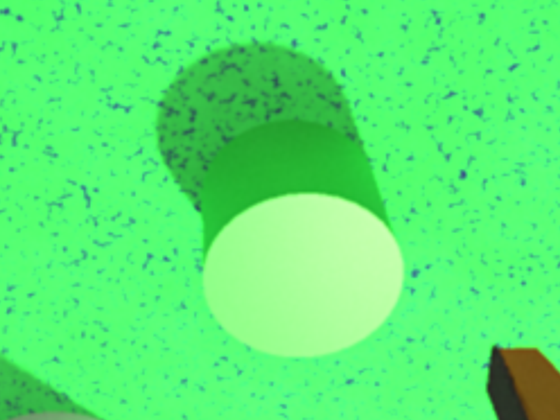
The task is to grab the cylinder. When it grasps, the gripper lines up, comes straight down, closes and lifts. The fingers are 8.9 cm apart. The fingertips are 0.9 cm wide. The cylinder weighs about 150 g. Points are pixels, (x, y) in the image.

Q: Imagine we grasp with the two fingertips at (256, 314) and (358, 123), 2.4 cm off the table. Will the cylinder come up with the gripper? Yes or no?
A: Yes
